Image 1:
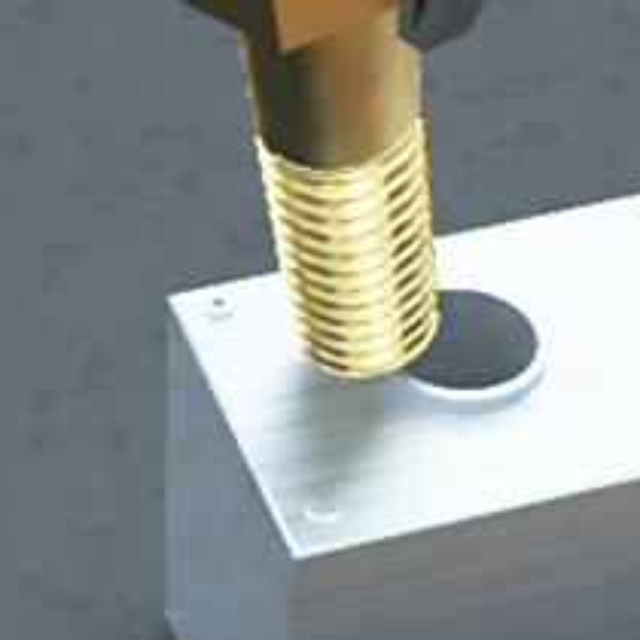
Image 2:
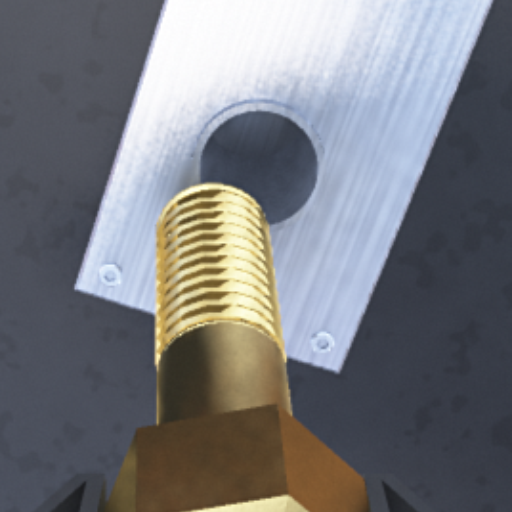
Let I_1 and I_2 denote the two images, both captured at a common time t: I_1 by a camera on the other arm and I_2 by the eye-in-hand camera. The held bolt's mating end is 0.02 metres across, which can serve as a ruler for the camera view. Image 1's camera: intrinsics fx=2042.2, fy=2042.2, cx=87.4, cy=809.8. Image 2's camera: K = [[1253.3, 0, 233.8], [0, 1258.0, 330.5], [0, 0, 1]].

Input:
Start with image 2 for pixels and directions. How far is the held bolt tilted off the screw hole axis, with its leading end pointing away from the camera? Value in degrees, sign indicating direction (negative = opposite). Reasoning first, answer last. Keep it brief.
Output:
If it were straight, the held bolt would be seen about 18° from end-on
It's seen about 33° from end-on
Its back end leans 33 - 18 = 15° farther from the camera, so its leading end points closer to the camera
Answer: -15
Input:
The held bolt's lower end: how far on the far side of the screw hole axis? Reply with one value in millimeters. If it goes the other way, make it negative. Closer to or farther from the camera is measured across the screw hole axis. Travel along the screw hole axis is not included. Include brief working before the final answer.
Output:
Image 2: leading end at (212, 229), screw hole at (258, 169)
Image 1: leading end at (366, 320), screw hole at (460, 338)
Let g be the gap along the axis, d the offset away from image 2's camera, and s the offset to the right in image 2
s ≈ -8.2 mm
In image 2 it looks 9.7 mm out along the axis: 0.27 g + 0.96 d + 0.07 s = 9.7
In image 1 it looks 0.9 mm out along the axis: 0.76 g - 0.48 d - 0.44 s = 0.9
Solving: g = 2.7 mm, d = 9.9 mm
Answer: 9.9
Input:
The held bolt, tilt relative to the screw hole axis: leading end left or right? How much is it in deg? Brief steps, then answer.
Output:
Leading end at (212, 229)
50 mm back along its center line: (224, 420)
If it were straight, that would be at (206, 342)
The difference has a component of 17.7 px right
At about 7.11 px/mm, that's 17.7 / 7.11 = 2.5 mm
Its back end leans asin(2.5 / 50) = 3° that way, so its leading end points left
Answer: left, 3 degrees
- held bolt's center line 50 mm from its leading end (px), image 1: (327, 37)
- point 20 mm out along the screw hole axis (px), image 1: (480, 214)
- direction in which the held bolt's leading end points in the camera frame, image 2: [-0.05, -0.61, 0.79]
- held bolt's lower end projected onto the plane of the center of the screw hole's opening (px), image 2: (212, 224)
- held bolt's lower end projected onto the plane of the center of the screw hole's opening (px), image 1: (364, 335)
